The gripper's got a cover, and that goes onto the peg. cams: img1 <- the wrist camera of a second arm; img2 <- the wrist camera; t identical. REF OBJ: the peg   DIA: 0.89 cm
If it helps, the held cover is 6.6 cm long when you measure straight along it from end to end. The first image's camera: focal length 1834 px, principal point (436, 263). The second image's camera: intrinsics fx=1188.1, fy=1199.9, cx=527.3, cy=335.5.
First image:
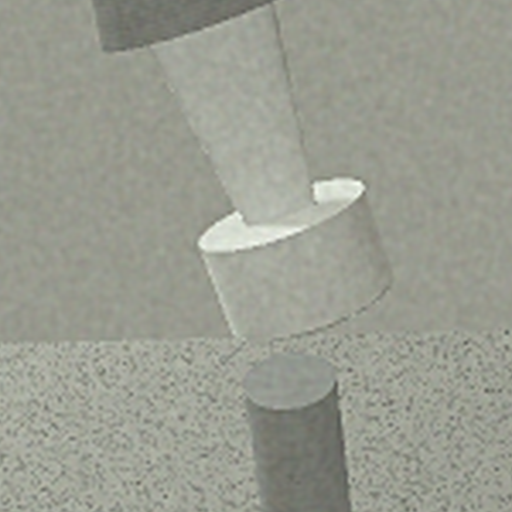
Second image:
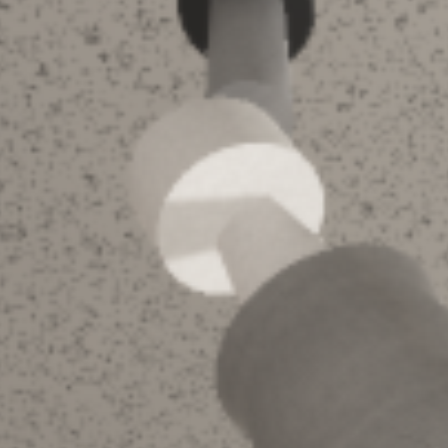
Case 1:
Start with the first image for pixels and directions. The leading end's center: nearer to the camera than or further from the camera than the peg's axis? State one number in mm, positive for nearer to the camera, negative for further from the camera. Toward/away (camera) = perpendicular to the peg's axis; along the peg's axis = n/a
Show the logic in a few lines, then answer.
The first image: leading end at (314, 305), peg at (289, 380)
The second image: leading end at (208, 171), peg at (249, 122)
Let g be the gap along the axis, d the offset away from the first image's camera, and s the offset to the right in the first image
s ≈ 3.2 mm
In the first image it looks 6.4 mm out along the axis: 0.8 g + 0.6 d - 0.01 s = 6.4
In the second image it looks -3.8 mm across the axis (right is positive): 0.68 d - 0.73 s = -3.8
Solving: g = 9.7 mm, d = -2.2 mm
Answer: 2.2
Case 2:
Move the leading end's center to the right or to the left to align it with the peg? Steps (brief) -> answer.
Leading end at (314, 305), peg at (289, 380)
Gap along the axis ≈ 9.6 mm
Pushed straight on, it lands at (324, 389)
Its miss has a component of 33.7 px to the right
Scale that way ≈ 10.69 px/mm
Offset = 33.7 / 10.69 = 3.2 mm
Answer: left
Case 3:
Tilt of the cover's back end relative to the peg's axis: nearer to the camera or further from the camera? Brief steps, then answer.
If it were straight, the cover would be seen about 56° from end-on
It's seen about 73° from end-on
Its back end leans 73 - 56 = 17° further from the camera, so its leading end points nearer to the camera
Answer: further
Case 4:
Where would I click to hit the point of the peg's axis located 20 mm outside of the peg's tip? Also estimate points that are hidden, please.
(265, 199)
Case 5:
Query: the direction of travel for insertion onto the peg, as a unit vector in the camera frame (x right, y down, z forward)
[0.06, 0.83, 0.55]
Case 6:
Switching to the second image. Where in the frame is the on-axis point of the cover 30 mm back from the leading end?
(342, 361)
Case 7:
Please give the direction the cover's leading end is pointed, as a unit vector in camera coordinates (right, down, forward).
[-0.52, -0.58, 0.63]
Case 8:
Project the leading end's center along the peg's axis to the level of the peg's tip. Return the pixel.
(210, 126)
